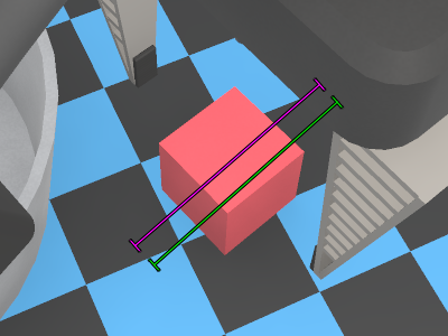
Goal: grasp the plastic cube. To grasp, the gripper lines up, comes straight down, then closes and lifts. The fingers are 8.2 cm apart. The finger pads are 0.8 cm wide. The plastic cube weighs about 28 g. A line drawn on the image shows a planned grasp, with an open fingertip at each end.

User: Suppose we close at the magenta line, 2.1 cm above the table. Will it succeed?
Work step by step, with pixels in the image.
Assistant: Open fingertips: (135, 245) and (319, 84)
Way in: clear.
The fingers overlap it by 1.0 cm from their tips.
Width at the pads: 3.1 cm
Once gripped, the pads press on it head-on.
Weight: about 28 g
Center of mass: (229, 171), 0.0 cm horizontally from the middle of where it's gripped
The pads can hold that.
Answer: Yes
